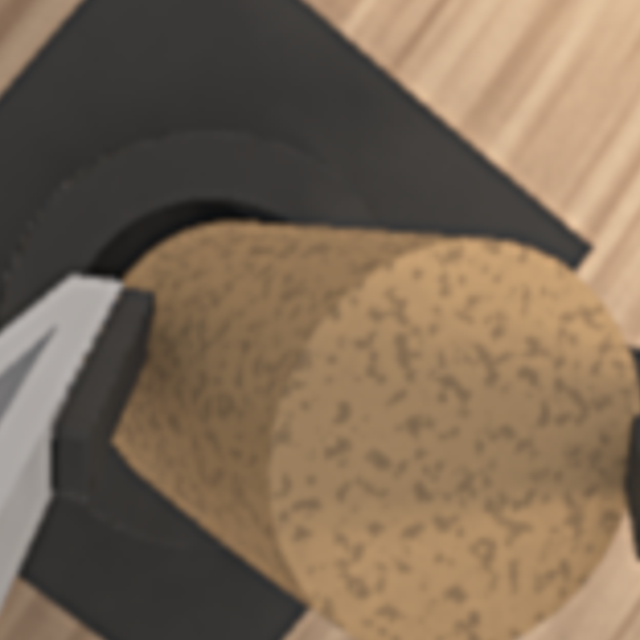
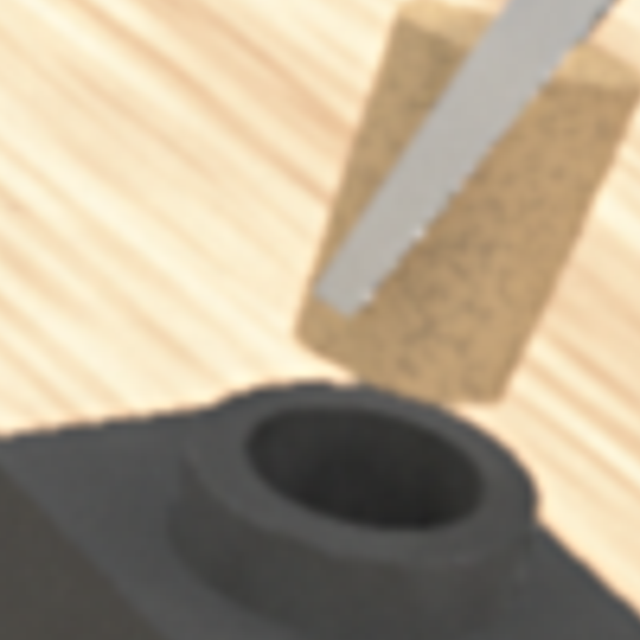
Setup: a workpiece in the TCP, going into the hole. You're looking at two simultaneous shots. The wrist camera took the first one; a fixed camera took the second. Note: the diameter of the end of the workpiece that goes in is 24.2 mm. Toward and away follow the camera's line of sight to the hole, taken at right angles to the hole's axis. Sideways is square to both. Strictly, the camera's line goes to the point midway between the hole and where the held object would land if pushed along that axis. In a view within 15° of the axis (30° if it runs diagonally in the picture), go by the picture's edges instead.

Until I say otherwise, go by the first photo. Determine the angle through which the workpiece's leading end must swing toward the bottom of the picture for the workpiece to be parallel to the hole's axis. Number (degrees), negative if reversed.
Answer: 2
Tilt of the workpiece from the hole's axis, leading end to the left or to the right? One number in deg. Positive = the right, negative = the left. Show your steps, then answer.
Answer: Leading end at (230, 364)
30 mm back along its center line: (422, 437)
If it were straight, that would be at (294, 424)
The difference has a component of 131.3 px to the right
At about 16.15 px/mm, that's 131.3 / 16.15 = 8.1 mm
Its rear end leans asin(8.1 / 30) = 16° that way, so its leading end points to the left
=> -16
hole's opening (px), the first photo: (212, 343)
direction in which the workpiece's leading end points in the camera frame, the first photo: [-0.51, 0.09, 0.86]
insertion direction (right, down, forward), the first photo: [-0.26, 0.15, 0.96]
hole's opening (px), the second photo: (364, 467)
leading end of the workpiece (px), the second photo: (396, 365)
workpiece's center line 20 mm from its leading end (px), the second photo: (467, 185)
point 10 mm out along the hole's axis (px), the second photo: (388, 386)
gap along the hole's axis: 12.7 mm
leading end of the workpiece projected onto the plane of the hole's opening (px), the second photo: (367, 468)
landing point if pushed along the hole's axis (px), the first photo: (211, 346)
